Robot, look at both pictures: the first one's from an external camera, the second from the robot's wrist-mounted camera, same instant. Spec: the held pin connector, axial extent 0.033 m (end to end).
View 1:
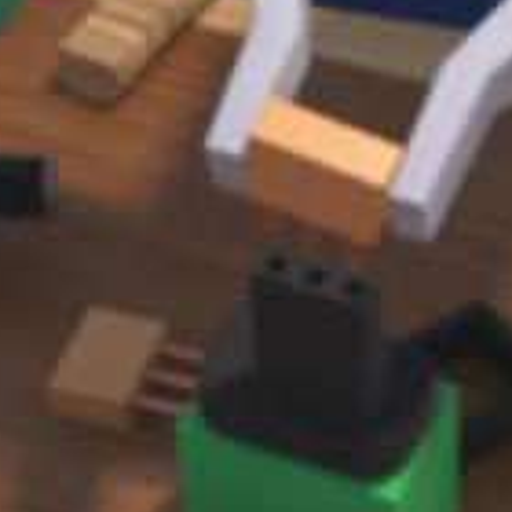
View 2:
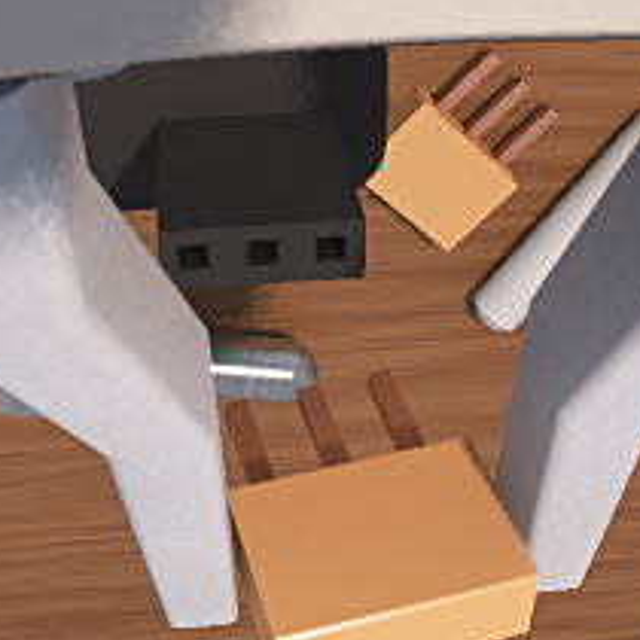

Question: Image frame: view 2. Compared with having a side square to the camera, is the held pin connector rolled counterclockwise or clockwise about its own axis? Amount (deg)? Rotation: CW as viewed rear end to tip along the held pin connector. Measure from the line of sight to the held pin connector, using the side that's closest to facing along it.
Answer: clockwise, 15.4°
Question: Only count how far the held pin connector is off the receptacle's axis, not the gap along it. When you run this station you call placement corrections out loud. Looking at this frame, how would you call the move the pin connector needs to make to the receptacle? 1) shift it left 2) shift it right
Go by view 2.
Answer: 1
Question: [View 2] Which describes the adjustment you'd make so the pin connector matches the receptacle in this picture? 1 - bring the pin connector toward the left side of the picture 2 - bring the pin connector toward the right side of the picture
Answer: 1
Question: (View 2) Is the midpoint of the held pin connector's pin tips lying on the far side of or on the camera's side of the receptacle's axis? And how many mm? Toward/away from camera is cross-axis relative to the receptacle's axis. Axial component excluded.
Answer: far side, 8.5 mm
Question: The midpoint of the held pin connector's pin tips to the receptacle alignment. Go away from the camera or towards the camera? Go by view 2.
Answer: towards
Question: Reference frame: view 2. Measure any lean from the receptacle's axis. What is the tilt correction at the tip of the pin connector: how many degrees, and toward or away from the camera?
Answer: 9.2° away from the camera
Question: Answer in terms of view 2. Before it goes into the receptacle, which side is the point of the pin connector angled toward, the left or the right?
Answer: It's angled toward the left.
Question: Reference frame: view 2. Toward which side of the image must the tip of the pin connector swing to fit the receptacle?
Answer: Right
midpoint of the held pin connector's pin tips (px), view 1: (310,247)
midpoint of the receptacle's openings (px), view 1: (314,275)
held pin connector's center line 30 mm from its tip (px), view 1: (324,152)
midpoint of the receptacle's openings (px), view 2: (262,255)
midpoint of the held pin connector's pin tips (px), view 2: (307,394)
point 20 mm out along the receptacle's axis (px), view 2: (275,349)
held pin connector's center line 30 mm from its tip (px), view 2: (398,610)
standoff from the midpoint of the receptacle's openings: 16.8 mm
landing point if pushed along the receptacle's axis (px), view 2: (294,313)
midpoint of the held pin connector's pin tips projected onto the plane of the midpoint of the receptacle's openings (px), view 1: (313,310)
